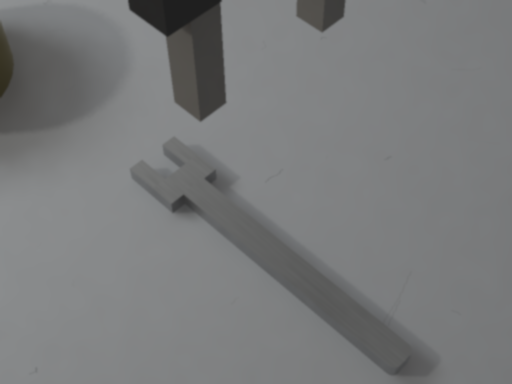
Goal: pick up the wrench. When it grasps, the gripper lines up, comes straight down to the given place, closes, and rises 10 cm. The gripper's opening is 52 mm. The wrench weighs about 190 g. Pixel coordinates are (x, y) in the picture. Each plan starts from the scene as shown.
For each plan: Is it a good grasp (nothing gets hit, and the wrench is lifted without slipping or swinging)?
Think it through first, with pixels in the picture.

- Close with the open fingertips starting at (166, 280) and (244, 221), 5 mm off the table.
Way in: a finger hits the wrench at (237, 209).
Answer: No

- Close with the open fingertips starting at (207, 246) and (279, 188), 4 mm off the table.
Way in: clear.
The fingers overlap it by 5 mm from their tips.
Width at the pads: 14 mm
Once gripped, the pads press on it head-on.
Weight: about 190 g
Center of mass: (255, 241), 15 mm horizontally from the middle of where it's gripped
The pads can hold that.
Answer: Yes

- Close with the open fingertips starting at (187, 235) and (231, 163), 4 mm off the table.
Way in: clear.
The fingers overlap it by 4 mm from their tips.
Width at the pads: 28 mm
Once gripped, the pads press on it head-on.
Weight: about 190 g
Center of mass: (255, 241), 38 mm horizontally from the middle of where it's gripped
The pads can hold that.
Answer: Yes
